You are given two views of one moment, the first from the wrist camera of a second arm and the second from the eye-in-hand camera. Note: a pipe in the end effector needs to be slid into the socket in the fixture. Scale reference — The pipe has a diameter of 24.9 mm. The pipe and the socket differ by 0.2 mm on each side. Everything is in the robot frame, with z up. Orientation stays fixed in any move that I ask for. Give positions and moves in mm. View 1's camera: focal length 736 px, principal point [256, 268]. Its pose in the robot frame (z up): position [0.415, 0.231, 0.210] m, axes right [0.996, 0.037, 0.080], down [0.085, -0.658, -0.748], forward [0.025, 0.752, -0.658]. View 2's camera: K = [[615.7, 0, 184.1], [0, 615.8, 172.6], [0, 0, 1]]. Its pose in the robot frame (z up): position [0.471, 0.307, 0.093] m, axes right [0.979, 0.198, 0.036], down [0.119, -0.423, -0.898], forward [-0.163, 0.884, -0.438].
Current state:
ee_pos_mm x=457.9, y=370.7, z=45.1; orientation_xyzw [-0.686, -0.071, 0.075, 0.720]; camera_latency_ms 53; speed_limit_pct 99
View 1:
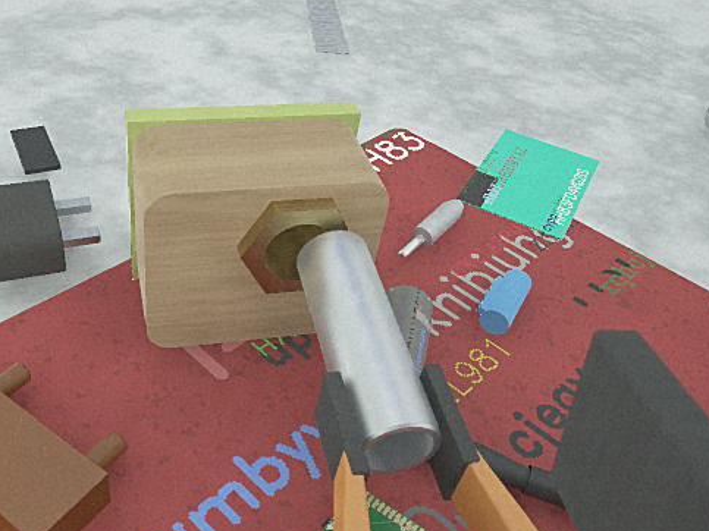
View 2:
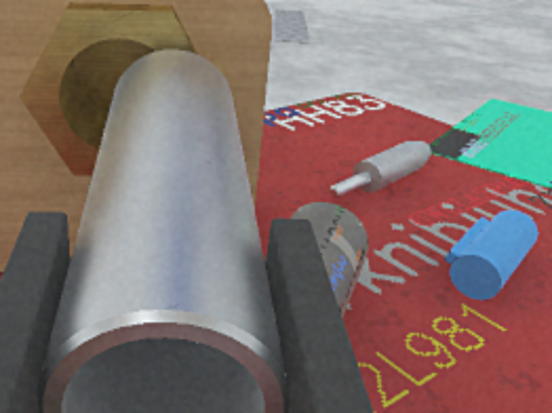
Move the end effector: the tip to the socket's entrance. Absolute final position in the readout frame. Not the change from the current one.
x=446.7, y=370.5, z=46.1
